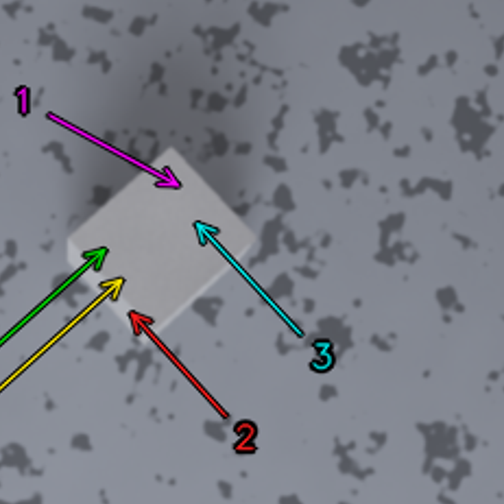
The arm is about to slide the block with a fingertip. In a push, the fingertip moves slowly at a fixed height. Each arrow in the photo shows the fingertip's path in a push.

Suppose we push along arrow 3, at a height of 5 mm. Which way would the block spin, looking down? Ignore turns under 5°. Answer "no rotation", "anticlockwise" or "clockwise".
anticlockwise
